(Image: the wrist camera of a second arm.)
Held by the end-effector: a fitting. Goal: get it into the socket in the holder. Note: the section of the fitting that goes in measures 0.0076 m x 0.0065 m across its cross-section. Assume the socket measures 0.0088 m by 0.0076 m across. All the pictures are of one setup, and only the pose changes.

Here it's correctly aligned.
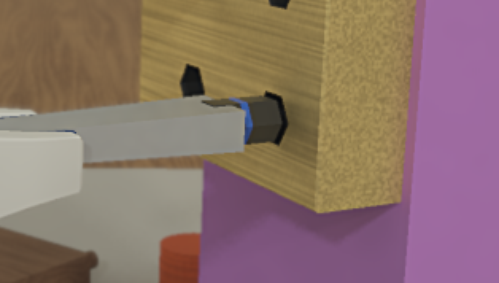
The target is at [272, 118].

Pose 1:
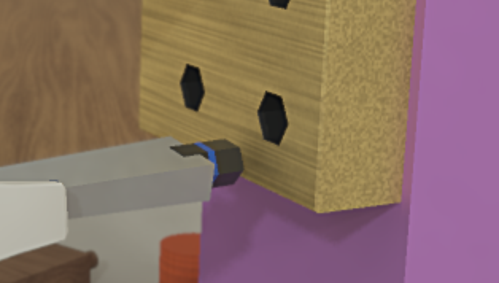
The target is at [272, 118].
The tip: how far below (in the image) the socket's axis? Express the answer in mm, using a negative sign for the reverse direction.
6.1

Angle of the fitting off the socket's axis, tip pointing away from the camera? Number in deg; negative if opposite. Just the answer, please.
7

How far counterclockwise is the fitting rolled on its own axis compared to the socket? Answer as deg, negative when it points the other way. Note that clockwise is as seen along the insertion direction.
-9
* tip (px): [230, 161]
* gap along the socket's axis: 2.0 mm

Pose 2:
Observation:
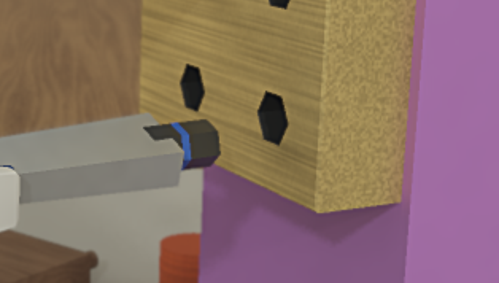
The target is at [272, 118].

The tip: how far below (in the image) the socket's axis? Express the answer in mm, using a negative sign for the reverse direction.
2.8

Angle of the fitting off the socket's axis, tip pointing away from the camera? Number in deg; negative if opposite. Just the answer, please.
0

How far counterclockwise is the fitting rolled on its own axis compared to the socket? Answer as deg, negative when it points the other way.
-17
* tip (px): [209, 142]
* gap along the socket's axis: 7.8 mm

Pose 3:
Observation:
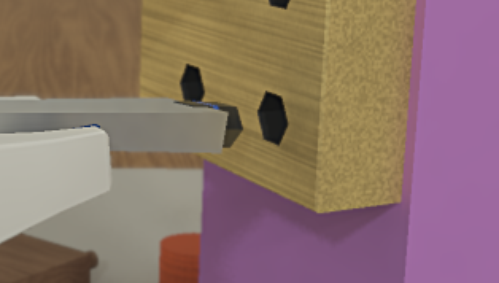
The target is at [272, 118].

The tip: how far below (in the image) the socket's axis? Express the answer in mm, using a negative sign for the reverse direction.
0.4

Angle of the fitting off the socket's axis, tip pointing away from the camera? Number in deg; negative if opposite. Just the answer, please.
24

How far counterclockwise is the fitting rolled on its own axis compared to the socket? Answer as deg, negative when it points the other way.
0
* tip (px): [224, 124]
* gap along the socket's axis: 5.8 mm

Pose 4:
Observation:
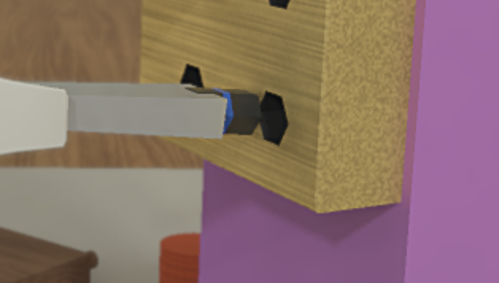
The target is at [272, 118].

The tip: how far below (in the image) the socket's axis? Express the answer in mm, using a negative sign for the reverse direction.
-1.2

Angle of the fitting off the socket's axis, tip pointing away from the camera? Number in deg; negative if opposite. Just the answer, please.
1

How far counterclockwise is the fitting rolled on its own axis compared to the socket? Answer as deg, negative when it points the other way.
0
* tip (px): [249, 112]
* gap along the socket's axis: 0.5 mm

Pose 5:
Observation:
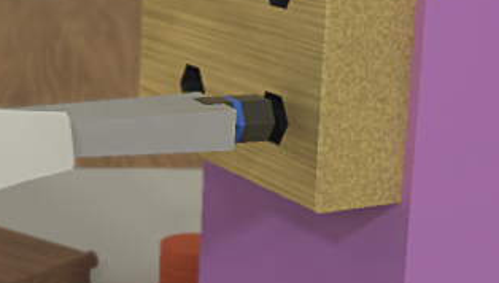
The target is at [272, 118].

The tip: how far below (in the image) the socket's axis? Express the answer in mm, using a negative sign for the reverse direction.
-0.2

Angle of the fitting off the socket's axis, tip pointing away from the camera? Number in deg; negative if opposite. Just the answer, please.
-2

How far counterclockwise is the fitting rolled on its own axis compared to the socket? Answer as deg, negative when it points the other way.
-1
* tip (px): [263, 117]
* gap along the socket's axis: 1.8 mm
